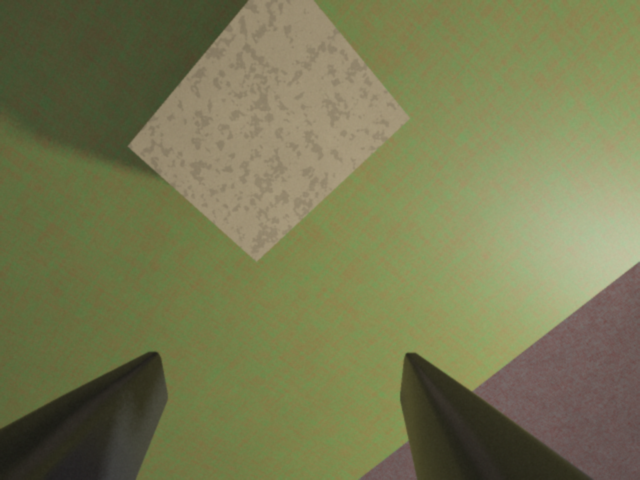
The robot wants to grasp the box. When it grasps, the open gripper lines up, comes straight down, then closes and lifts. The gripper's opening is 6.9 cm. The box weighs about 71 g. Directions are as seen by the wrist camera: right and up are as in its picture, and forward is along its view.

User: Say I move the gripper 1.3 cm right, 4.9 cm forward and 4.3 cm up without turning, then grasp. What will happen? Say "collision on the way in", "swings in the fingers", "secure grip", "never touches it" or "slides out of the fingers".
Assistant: collision on the way in

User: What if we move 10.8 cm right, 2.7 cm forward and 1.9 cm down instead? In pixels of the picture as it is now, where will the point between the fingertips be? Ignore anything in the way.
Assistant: (584, 398)

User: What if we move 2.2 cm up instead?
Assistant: (283, 301)

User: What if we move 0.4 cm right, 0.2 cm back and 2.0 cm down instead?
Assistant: (297, 449)

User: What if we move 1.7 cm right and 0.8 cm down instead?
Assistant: (342, 402)

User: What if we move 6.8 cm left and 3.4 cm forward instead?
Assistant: (116, 342)

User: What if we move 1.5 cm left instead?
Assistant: (233, 376)

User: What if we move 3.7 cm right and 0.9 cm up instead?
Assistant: (410, 344)

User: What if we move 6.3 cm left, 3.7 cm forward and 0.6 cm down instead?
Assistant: (134, 356)
